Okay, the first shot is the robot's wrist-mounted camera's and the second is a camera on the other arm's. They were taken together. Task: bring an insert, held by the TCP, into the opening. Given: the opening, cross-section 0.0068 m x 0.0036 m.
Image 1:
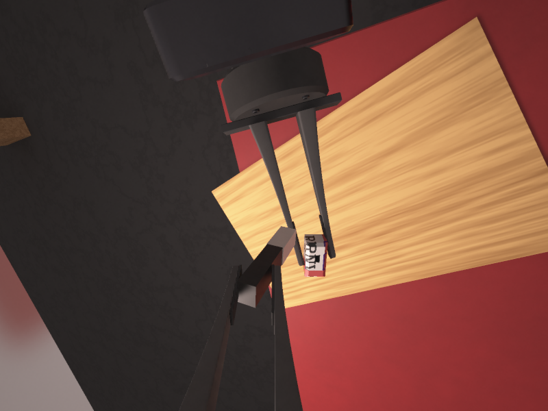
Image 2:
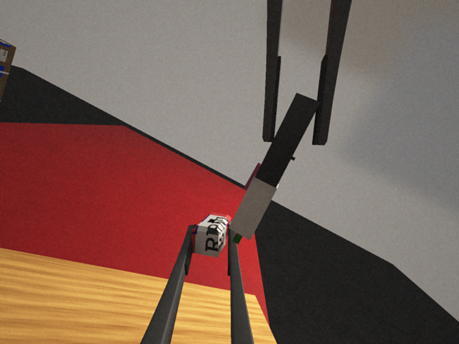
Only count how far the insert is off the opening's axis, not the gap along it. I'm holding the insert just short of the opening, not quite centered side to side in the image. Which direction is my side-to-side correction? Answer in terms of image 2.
Leftward.
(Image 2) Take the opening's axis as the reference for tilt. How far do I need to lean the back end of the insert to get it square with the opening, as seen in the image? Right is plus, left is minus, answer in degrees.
-20°
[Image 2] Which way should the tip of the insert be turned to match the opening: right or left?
Right
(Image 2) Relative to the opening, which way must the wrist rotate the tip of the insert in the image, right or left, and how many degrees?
Right, 20 degrees
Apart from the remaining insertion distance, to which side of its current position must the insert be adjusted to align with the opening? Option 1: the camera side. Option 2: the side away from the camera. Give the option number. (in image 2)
2
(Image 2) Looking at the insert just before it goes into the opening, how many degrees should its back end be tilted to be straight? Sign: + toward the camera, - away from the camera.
-6°
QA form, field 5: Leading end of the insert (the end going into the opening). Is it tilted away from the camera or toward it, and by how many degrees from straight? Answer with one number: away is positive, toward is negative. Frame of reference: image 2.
6°
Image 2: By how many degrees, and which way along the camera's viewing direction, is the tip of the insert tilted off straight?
6° away from the camera
